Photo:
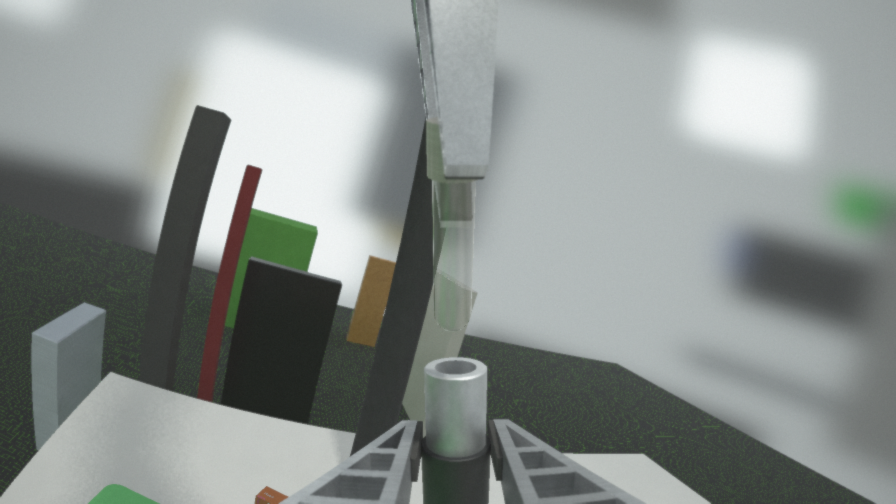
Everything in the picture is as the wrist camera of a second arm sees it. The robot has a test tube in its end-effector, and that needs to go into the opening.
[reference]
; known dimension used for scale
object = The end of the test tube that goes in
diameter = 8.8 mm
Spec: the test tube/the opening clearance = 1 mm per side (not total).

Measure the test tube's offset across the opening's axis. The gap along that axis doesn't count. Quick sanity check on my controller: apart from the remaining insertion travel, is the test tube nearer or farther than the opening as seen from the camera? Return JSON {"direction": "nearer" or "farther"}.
{"direction": "nearer"}
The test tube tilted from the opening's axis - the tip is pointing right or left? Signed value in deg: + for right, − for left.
-1.0
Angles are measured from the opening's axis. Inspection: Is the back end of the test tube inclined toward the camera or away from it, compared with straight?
The back end is inclined 21.2° toward the camera.
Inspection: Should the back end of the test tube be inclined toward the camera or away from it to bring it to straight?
The back end should be inclined 21.2° away from the camera.
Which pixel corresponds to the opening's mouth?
(455, 367)
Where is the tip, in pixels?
(452, 327)
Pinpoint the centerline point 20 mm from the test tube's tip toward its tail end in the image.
(453, 253)
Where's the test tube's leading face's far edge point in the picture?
(452, 323)
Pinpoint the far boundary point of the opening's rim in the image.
(455, 360)
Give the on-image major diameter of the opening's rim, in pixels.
42
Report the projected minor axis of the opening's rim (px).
14
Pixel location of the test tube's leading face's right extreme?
(460, 327)
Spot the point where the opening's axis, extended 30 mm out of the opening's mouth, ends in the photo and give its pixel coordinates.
(455, 251)
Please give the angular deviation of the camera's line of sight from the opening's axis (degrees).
69.7
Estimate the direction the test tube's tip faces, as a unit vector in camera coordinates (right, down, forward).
[-0.01, 0.89, 0.45]
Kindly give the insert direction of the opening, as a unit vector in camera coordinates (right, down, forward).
[0.01, 1.00, 0.09]
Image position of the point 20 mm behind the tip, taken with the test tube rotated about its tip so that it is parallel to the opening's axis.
(451, 245)
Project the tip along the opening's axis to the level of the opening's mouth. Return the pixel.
(452, 374)
